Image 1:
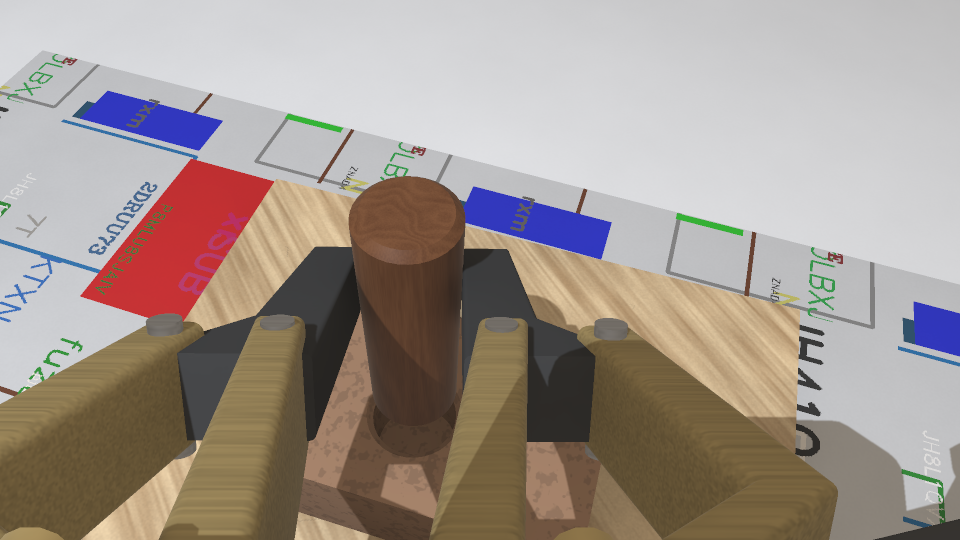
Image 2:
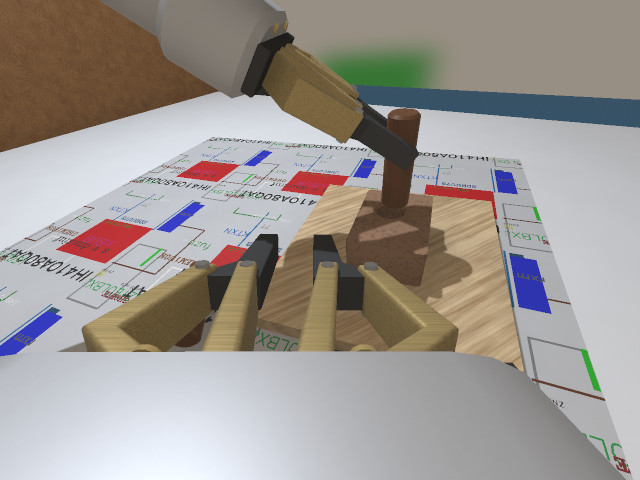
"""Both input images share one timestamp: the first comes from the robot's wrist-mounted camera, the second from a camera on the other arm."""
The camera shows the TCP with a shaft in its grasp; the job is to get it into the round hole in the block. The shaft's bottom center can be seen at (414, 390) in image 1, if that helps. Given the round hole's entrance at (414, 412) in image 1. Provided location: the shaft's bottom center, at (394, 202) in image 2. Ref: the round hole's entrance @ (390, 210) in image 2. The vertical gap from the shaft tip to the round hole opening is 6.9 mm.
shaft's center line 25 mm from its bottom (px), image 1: (412, 336)
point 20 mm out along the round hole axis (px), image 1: (411, 373)
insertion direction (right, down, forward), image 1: [-0.03, 0.60, 0.80]
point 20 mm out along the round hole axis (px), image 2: (392, 187)
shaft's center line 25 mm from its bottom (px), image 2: (397, 172)
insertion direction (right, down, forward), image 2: [0.06, 0.78, 0.62]
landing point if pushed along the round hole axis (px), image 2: (393, 210)
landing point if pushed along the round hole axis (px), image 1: (415, 403)

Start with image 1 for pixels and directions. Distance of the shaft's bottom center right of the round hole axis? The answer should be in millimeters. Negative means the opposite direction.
+0.5

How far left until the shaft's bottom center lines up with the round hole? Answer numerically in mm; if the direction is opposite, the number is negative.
+0.5

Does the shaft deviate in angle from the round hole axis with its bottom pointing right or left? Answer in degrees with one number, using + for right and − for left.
-1

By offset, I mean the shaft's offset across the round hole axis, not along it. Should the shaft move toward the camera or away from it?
toward

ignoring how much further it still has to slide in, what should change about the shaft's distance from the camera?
make it closer

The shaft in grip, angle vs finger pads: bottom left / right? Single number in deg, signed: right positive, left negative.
-1

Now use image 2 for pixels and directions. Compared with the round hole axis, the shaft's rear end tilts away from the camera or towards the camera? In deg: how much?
1 deg towards
